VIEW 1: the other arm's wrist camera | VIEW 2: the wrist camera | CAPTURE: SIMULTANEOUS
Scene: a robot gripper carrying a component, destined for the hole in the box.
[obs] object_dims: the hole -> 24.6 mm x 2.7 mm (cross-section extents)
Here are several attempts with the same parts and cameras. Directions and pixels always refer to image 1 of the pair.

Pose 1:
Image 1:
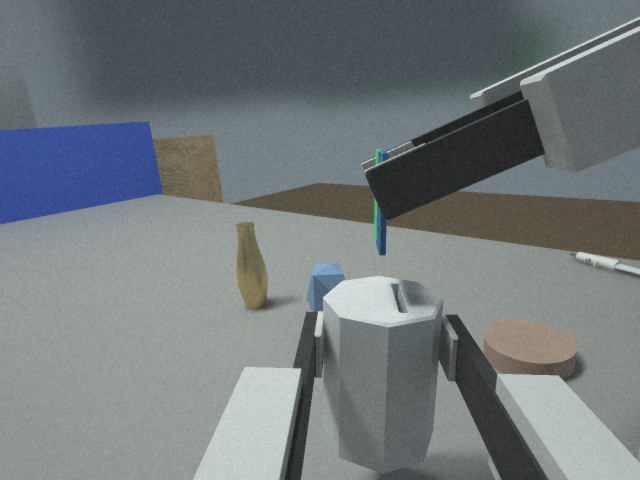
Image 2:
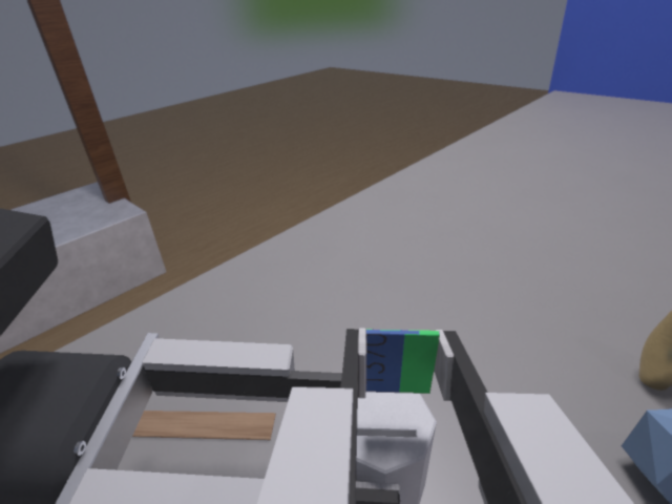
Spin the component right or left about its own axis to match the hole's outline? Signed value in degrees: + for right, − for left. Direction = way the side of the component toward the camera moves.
0.0

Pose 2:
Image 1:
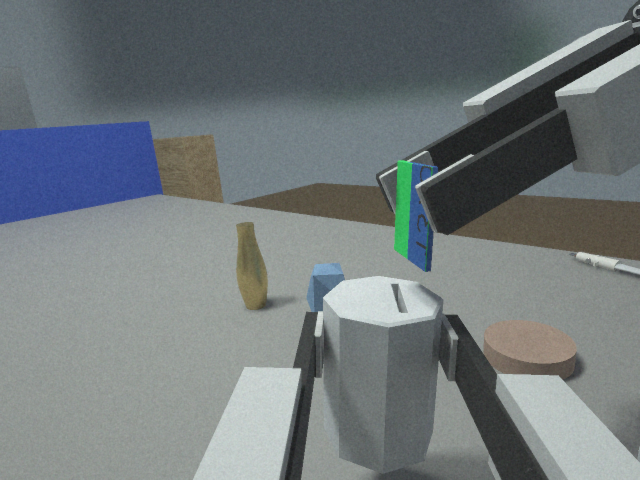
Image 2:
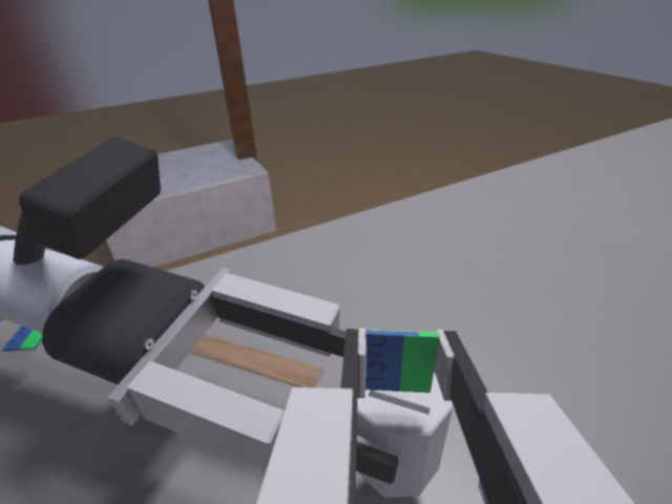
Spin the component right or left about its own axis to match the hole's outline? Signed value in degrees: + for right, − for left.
-16.3

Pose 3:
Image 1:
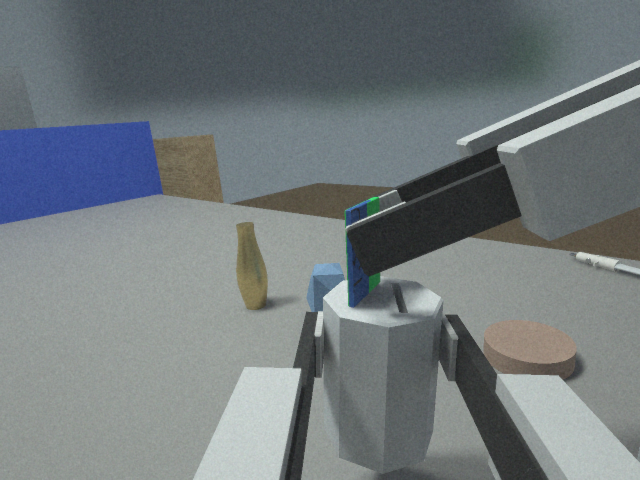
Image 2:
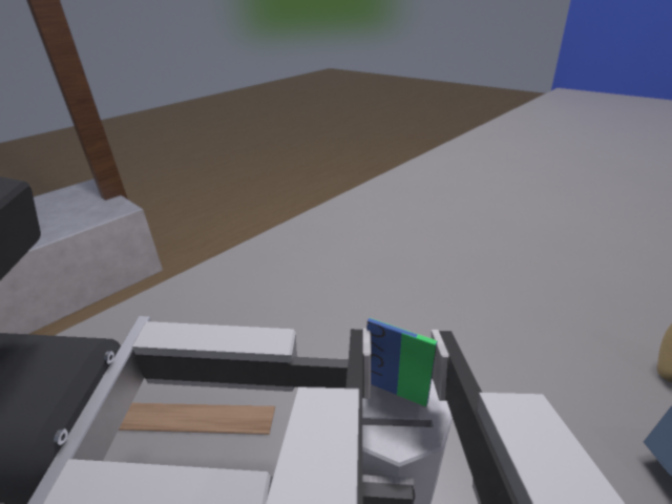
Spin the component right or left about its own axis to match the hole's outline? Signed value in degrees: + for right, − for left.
25.3

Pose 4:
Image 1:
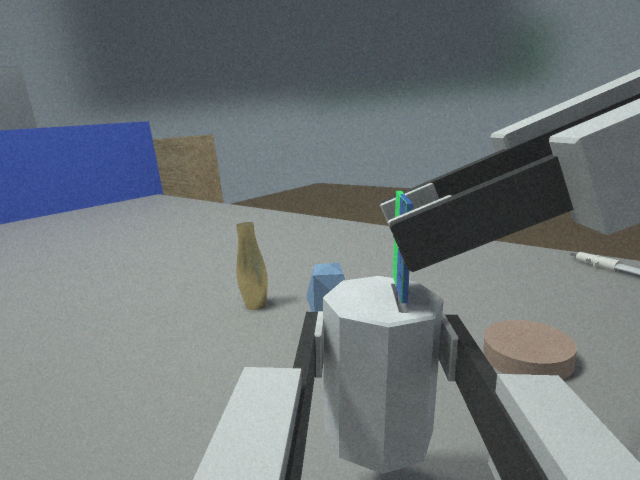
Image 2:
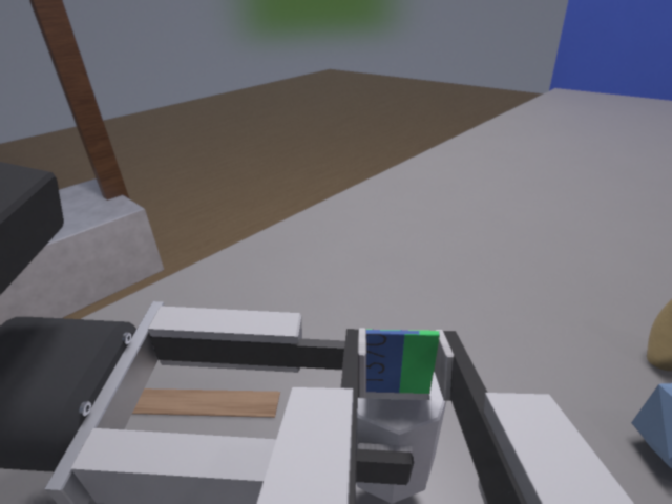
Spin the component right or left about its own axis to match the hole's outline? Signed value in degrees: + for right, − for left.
0.0
